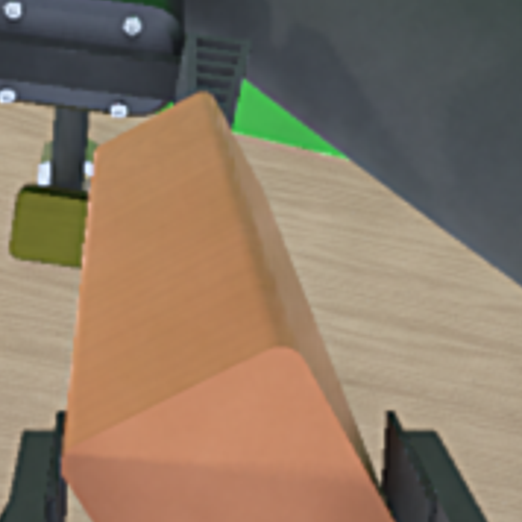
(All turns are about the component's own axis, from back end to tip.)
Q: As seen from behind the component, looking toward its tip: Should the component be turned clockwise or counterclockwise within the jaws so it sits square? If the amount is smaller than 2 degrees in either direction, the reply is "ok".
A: Clockwise
